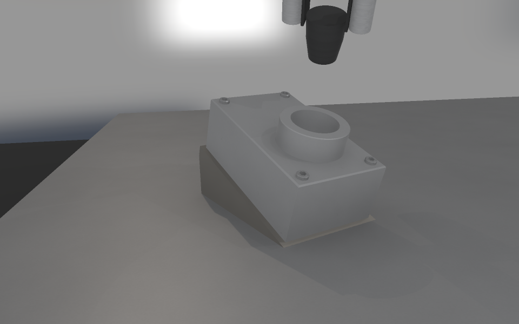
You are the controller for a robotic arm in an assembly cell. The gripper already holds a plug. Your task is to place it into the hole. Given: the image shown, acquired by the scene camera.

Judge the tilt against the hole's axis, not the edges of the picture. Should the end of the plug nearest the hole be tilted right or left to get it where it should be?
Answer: left
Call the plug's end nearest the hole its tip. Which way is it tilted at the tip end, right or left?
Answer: right
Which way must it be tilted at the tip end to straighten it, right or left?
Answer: left
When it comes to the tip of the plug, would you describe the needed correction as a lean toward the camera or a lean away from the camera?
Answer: Toward
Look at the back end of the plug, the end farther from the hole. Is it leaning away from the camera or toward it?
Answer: Toward it
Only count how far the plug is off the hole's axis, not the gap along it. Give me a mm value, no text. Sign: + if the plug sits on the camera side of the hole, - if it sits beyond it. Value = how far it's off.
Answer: -90.2
